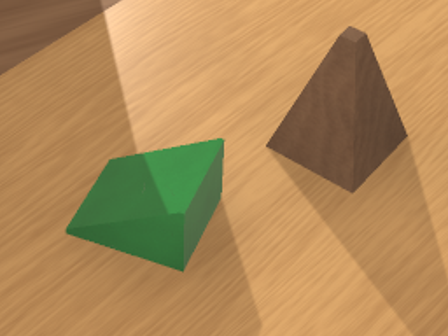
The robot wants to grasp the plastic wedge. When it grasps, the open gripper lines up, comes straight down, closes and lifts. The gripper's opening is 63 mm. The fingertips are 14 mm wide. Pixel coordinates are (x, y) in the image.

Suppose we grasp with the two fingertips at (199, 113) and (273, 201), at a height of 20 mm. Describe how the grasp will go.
A finger catches its edge, and pushes it aside.
